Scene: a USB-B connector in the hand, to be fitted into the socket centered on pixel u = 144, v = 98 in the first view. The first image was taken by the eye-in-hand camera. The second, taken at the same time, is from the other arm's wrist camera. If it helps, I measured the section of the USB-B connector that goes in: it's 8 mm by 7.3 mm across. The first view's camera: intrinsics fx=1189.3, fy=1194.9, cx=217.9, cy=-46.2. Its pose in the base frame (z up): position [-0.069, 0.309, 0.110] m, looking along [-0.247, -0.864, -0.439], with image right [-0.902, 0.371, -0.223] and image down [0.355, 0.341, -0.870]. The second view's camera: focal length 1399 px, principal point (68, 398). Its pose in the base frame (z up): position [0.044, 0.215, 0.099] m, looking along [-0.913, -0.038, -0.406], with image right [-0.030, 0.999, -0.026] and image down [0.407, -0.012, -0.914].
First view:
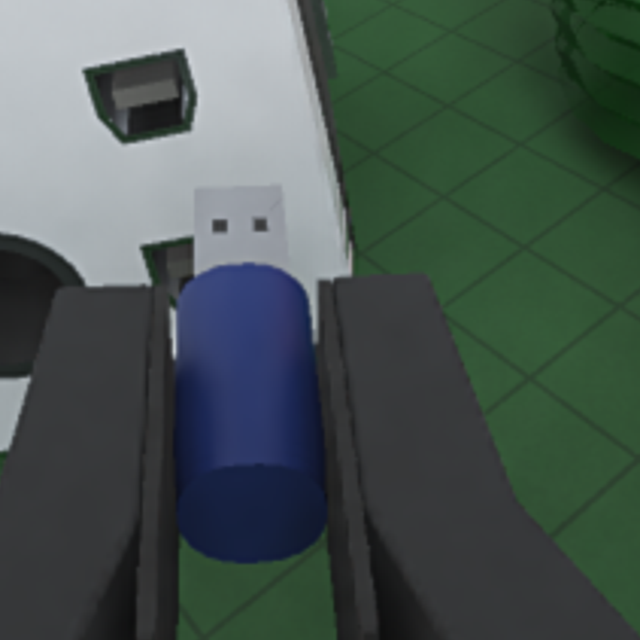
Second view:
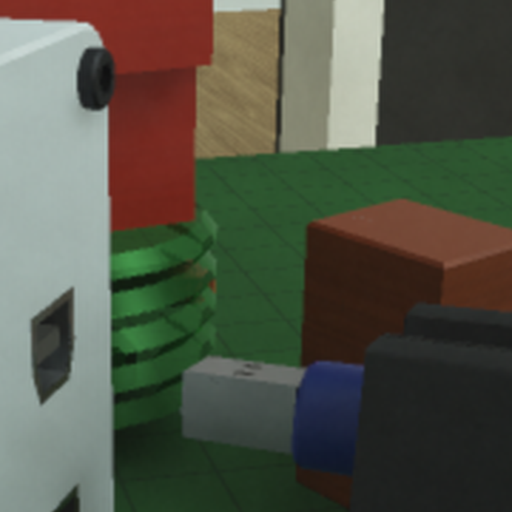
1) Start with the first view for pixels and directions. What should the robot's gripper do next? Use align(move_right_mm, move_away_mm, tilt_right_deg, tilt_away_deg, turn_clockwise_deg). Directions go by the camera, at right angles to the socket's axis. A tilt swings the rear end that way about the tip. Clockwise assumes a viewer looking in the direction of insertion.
align(-9.3, -4.7, 0, 0, -10)
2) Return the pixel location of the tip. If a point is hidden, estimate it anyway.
(239, 216)
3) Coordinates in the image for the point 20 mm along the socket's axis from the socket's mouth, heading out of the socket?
(134, 230)
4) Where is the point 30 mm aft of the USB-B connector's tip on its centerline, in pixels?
(251, 493)
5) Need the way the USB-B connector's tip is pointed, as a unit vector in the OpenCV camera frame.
[-0.01, -0.45, 0.89]
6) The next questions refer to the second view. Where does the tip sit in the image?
(193, 396)
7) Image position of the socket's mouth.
(53, 347)
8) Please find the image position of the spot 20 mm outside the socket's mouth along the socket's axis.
(244, 374)
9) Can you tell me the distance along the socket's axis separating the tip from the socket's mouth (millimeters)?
12.2 mm
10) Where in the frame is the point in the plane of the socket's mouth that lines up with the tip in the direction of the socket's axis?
(85, 381)
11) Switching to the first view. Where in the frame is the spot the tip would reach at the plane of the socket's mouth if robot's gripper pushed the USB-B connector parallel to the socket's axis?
(236, 139)
